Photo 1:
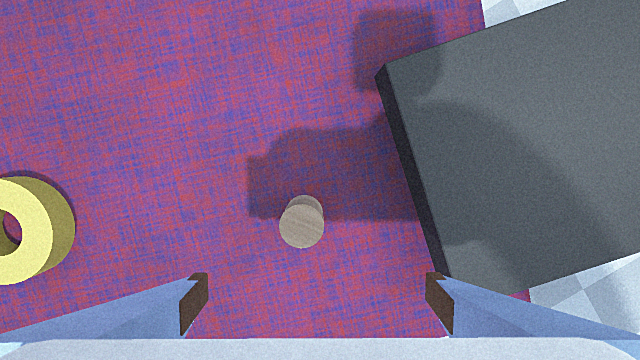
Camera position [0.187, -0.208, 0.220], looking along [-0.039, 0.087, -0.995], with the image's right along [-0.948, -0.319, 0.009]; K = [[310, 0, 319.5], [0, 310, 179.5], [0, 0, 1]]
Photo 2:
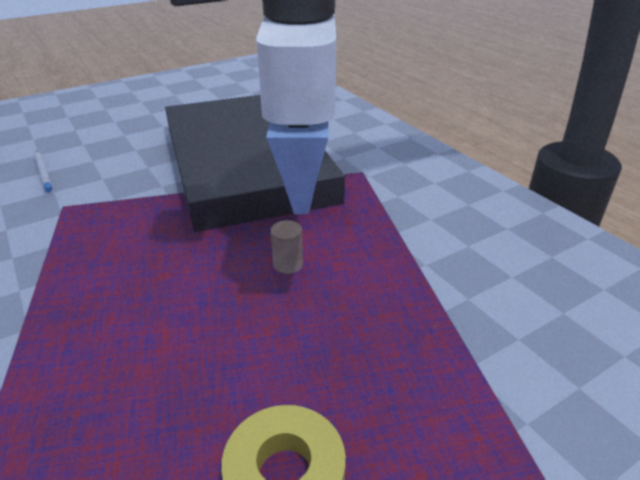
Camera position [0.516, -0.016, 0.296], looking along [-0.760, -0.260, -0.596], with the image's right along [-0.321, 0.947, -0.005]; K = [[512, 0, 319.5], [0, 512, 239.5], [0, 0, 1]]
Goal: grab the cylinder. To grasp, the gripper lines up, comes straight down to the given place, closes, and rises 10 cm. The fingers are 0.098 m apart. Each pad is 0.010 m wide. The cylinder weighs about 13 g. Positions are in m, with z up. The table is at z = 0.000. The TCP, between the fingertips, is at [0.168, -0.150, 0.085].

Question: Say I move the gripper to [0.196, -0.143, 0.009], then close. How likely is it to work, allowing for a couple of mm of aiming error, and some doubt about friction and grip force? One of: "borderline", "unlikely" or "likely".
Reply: borderline

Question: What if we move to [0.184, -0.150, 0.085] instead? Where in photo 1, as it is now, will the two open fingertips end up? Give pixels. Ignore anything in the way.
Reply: [174, 275] and [391, 274]

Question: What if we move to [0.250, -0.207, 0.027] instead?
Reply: [139, 118] and [299, 119]
